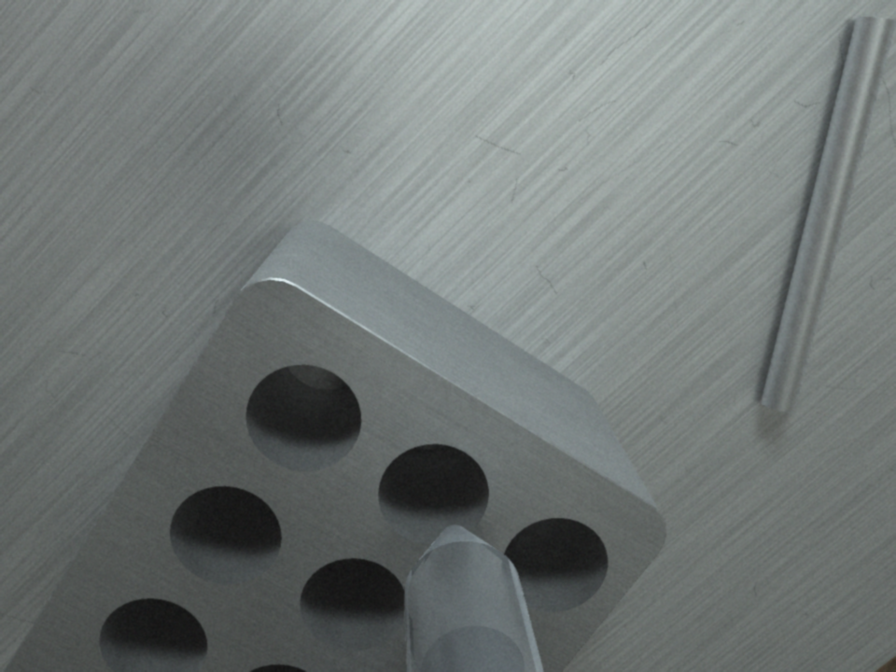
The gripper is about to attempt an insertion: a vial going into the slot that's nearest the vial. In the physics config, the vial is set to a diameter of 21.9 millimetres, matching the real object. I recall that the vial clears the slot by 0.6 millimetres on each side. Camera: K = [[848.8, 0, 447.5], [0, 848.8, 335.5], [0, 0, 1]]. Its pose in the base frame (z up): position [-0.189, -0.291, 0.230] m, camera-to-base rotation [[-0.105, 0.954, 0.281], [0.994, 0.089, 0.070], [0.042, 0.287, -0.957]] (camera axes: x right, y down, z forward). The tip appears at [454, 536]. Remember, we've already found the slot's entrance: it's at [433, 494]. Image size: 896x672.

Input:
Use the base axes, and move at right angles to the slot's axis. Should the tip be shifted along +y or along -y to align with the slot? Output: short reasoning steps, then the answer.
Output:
Move right ≈ -3.6 mm, along [-0.17, 0.99, 0.00]
Move farther from the camera ≈ -9.0 mm, along [0.99, 0.17, 0.00]
y: -3.6 × 0.99 + -9.0 × 0.17 = -5.1 mm
Answer: -y

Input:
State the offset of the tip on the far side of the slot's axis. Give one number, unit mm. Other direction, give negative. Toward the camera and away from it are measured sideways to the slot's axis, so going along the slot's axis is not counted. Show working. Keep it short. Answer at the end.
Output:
Tip at [454, 536], slot at [433, 494]
Gap along the axis ≈ 1.8 mm
Pushed straight in, it lands at [453, 532]
Its miss has a component of 38.7 px farther from the camera
Scale that way ≈ 4.28 px/mm
Offset = 38.7 / 4.28 = 9.0 mm
Answer: +9.0

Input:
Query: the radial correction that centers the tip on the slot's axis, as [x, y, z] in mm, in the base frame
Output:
[-8.3, -5.1, 0.0]

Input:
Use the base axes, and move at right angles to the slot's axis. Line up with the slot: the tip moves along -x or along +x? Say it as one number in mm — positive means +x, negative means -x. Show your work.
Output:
Move right ≈ -3.6 mm, along [-0.17, 0.99, 0.00]
Move farther from the camera ≈ -9.0 mm, along [0.99, 0.17, 0.00]
x: -3.6 × -0.17 + -9.0 × 0.99 = -8.3 mm
Answer: -8.3

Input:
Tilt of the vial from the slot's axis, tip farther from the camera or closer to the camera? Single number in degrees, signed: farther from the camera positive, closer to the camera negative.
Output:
-1

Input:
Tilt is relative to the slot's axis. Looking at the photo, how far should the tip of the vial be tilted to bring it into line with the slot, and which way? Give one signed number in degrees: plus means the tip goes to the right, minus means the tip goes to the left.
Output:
2°

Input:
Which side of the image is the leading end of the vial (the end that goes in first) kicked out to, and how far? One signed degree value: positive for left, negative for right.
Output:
2°
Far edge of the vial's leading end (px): [455, 547]
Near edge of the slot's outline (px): [429, 444]
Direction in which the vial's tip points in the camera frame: [-0.07, -0.31, 0.95]
